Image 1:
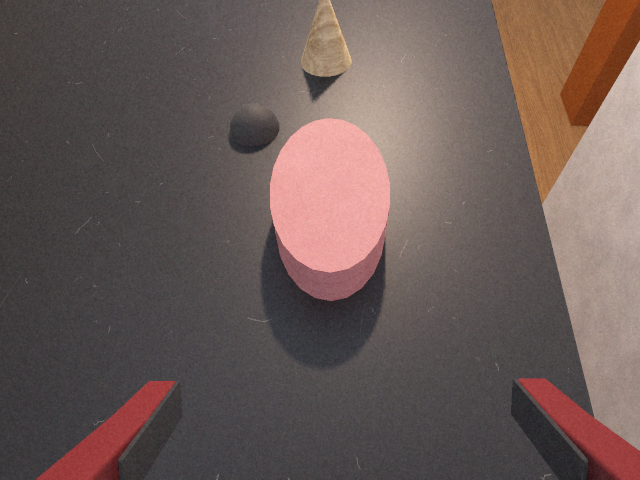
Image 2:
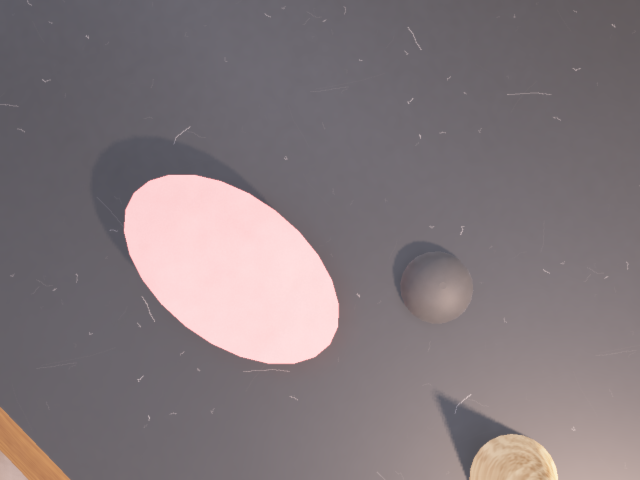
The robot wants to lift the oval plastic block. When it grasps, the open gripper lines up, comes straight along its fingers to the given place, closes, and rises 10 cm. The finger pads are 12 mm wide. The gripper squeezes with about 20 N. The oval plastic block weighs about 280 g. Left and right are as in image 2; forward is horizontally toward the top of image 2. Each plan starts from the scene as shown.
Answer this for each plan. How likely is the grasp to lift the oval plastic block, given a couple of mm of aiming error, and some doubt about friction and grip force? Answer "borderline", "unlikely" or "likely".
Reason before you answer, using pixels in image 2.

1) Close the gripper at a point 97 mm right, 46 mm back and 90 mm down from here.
Open fingertips: (125, 262) and (237, 123)
Their height above the table: 15 mm
Way in: clear.
The fingers overlap it by 25 mm from their tips.
They meet a corner or a slope.
That's too steep for friction to hold.
Answer: unlikely

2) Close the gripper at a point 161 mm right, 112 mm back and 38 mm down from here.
Open fingertips: (217, 385) and (346, 218)
Their height above the table: 67 mm
Way in: clear.
Between the pads: nothing. They close 39 mm to the side of it.
Answer: unlikely
